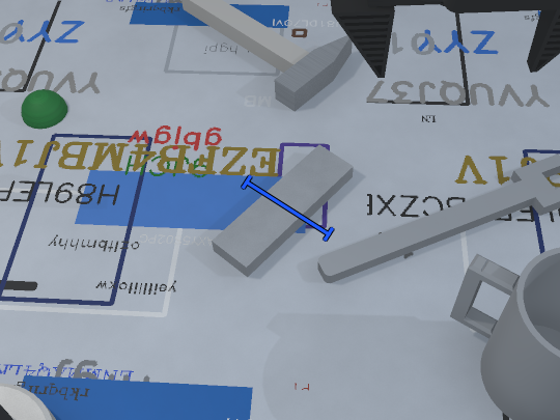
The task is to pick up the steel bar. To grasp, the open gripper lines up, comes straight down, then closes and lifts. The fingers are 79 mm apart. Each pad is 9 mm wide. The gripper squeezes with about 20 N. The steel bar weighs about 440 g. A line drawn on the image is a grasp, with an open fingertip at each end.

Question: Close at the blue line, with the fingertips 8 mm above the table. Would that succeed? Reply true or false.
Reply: true
